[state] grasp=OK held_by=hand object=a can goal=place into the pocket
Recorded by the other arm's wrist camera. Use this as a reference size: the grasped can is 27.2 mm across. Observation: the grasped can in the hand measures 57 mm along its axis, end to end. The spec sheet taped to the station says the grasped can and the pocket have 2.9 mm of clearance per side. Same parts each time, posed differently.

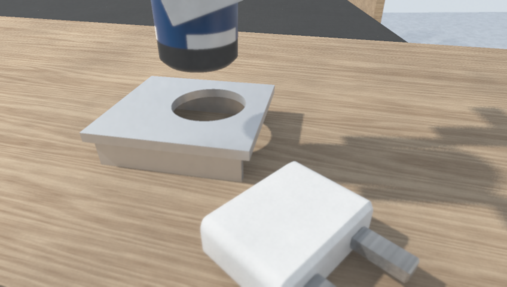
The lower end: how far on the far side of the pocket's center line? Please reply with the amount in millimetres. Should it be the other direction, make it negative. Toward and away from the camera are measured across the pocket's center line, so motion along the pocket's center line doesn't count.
-19.4
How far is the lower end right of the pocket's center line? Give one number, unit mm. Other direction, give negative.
-2.1
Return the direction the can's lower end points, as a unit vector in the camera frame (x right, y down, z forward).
[-0.02, 0.82, 0.57]

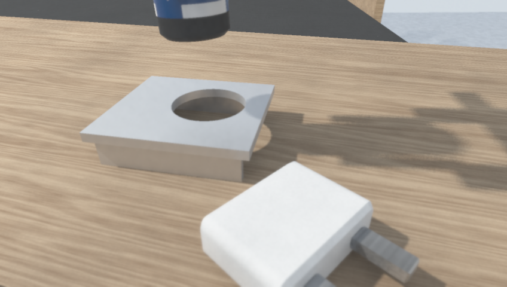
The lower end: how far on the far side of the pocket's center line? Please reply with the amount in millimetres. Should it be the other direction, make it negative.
-1.7
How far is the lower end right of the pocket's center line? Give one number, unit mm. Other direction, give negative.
-2.7
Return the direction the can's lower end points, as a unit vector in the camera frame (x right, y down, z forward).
[0.05, 0.86, 0.50]

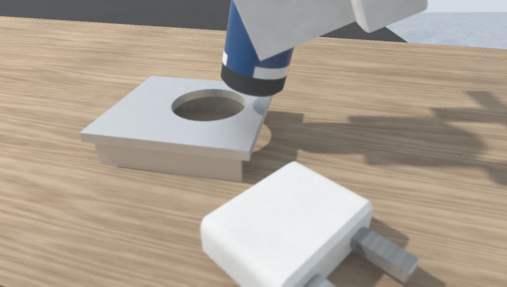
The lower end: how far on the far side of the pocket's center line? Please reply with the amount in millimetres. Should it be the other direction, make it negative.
-3.0
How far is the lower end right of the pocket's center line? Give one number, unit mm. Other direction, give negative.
18.9
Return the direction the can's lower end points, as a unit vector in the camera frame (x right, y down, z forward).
[-0.19, 0.83, 0.53]

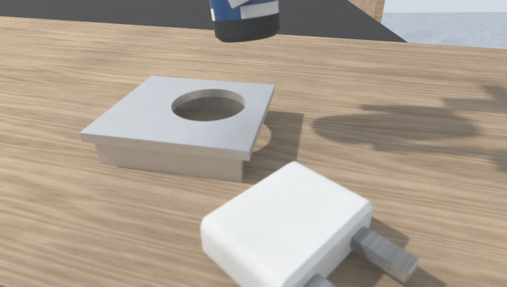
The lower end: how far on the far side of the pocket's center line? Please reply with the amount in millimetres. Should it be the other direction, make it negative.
4.5
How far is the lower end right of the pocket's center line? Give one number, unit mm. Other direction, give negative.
18.3
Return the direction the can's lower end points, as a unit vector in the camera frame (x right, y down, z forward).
[0.12, 0.90, 0.43]

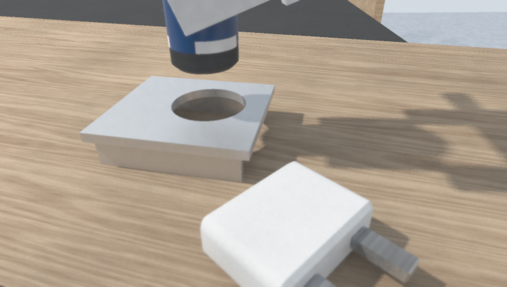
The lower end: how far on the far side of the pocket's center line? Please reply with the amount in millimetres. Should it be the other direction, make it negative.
-2.8
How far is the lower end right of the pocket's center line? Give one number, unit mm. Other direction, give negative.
0.1
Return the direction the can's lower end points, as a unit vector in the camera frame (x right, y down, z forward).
[0.00, 0.84, 0.54]

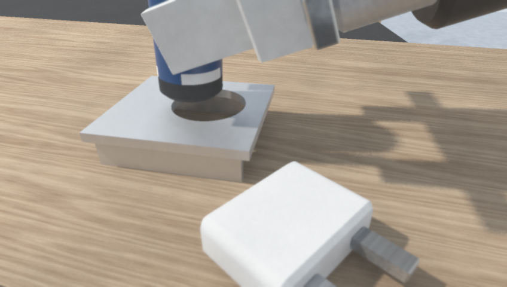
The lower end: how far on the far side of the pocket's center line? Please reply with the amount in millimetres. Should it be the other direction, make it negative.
2.1
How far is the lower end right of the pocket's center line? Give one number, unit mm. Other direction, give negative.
-6.9
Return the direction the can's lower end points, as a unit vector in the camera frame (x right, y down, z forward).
[-0.04, 0.84, 0.54]
